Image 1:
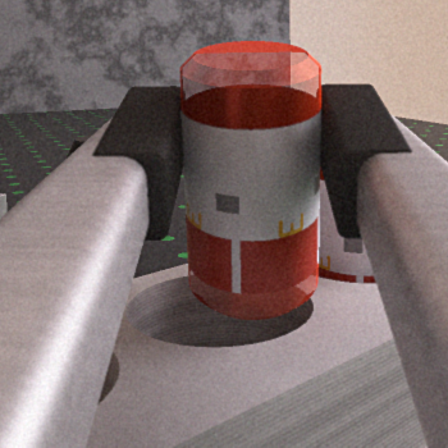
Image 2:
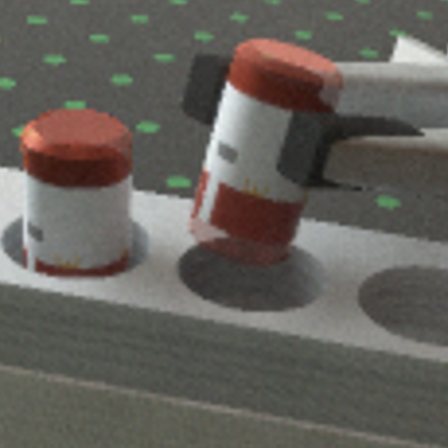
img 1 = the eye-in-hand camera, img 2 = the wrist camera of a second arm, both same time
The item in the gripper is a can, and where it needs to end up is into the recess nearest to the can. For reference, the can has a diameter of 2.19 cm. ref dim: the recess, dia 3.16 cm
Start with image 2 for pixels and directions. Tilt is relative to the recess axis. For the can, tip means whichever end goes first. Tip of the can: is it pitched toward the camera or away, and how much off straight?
Toward, 9°
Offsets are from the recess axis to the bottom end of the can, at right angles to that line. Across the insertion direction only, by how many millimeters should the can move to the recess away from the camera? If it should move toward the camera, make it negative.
-4 mm
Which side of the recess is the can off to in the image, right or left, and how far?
Left, 4 mm
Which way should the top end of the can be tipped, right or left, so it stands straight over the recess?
It should be tipped left.
